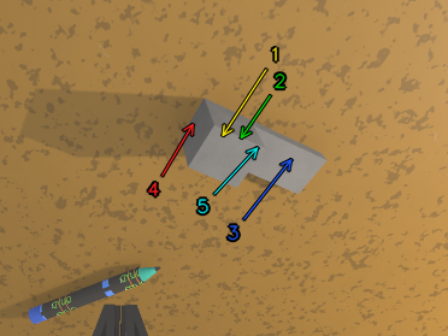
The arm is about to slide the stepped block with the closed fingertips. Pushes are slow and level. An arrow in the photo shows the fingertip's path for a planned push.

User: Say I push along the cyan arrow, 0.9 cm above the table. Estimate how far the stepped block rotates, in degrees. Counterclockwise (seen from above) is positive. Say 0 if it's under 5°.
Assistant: 30
